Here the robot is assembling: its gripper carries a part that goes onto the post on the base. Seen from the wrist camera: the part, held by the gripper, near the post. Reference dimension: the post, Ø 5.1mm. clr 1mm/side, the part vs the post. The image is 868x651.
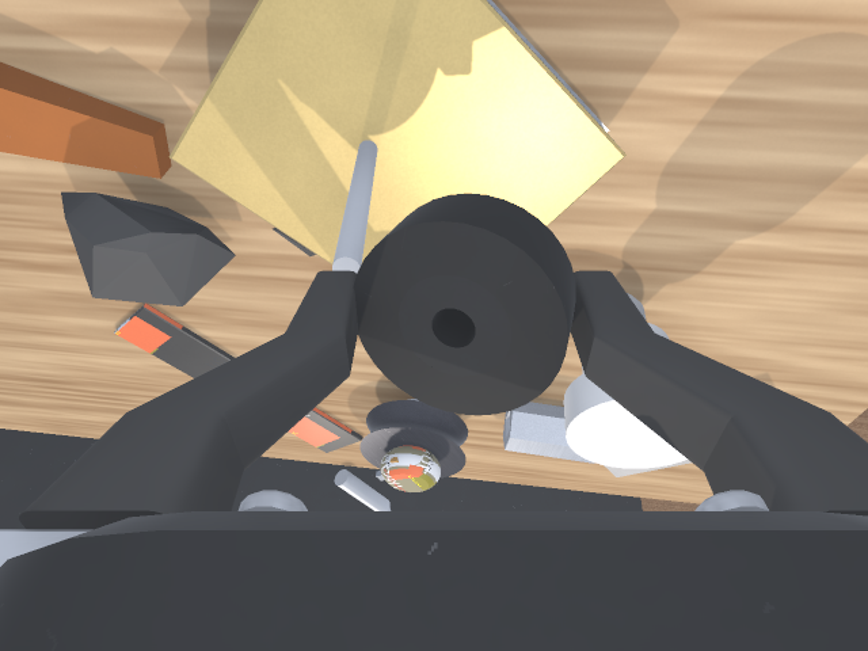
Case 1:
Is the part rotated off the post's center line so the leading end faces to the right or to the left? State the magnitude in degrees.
21° right
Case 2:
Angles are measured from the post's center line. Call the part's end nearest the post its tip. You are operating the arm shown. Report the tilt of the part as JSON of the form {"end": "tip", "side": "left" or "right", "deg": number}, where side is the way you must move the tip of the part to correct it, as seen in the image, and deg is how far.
{"end": "tip", "side": "left", "deg": 21}
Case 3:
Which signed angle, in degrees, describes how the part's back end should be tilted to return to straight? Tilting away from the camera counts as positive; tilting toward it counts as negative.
+6°
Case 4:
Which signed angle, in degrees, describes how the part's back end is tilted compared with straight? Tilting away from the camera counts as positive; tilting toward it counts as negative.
-6°
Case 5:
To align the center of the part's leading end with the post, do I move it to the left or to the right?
left
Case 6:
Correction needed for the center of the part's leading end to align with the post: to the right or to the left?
left
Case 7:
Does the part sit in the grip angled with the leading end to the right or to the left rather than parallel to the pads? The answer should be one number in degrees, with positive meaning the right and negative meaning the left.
18
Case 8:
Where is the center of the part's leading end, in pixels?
(475, 288)
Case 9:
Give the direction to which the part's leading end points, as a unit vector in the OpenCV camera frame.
[0.32, -0.51, 0.80]
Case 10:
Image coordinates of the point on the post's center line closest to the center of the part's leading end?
(342, 288)
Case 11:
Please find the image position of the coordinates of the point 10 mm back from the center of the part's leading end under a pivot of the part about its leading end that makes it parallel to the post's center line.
(481, 324)
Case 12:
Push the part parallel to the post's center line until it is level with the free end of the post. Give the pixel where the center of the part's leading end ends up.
(472, 269)
